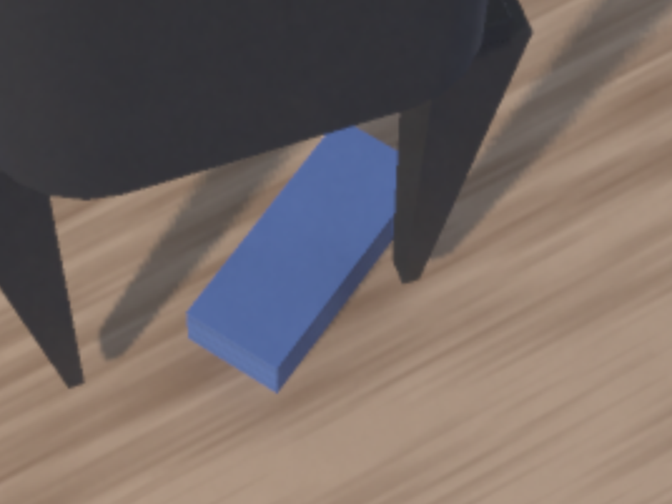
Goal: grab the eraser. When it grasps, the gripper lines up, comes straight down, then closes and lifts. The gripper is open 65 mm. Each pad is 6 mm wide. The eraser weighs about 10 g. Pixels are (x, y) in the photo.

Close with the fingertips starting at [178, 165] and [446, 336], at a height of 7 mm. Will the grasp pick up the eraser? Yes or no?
Yes
